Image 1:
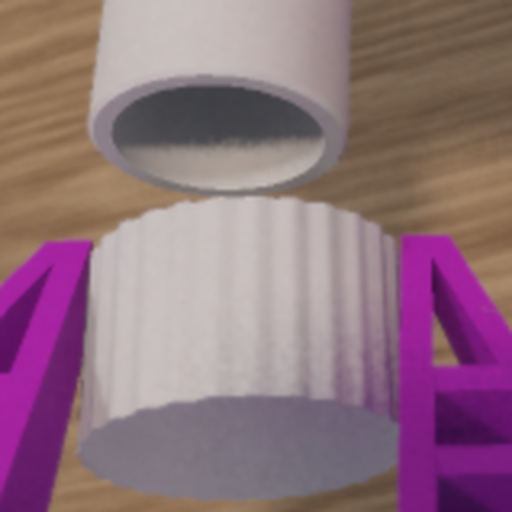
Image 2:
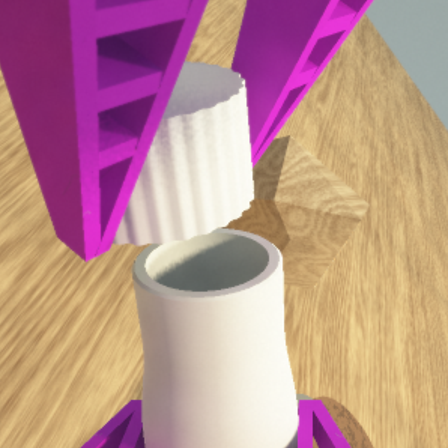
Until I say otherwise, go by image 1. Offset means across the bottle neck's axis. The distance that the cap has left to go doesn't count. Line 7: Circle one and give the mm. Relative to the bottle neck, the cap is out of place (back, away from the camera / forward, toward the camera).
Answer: Back, away from the camera, 5.3 mm
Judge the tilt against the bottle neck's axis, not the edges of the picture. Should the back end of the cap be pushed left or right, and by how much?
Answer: Left, 2.9°
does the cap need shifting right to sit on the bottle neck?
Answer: no
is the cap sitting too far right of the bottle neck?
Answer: yes
